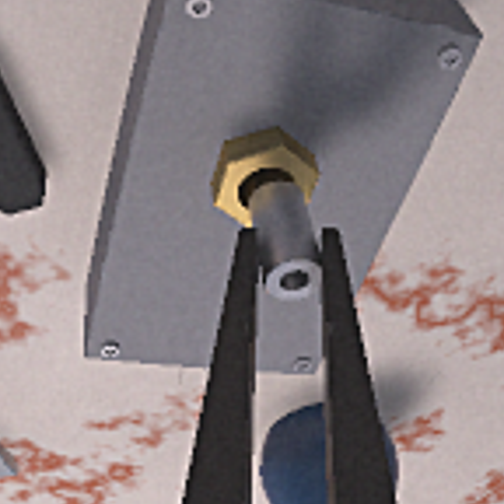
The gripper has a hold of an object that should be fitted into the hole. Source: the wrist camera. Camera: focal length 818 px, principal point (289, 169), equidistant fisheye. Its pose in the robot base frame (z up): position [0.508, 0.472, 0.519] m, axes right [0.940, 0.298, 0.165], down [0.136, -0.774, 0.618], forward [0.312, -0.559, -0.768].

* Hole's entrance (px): (267, 191)
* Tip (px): (276, 202)
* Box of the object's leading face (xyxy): [248, 181, 304, 223]
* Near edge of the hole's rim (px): (261, 168)
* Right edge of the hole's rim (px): (296, 184)
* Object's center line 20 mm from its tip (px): (294, 279)
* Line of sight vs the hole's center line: 41°
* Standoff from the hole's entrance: 1.4 mm
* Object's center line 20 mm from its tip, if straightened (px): (294, 275)
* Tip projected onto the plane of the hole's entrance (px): (275, 198)
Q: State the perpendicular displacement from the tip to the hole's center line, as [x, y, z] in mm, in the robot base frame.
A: [-2.2, 1.4, 0.0]
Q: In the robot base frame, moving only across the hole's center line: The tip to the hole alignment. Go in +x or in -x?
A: -x
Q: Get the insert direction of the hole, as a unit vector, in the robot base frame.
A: [0.00, 0.00, -1.00]
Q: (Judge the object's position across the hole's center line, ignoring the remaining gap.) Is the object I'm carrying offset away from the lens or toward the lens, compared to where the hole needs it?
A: It's offset away from the lens.
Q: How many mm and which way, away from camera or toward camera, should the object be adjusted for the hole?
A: 2.3 mm toward the camera.
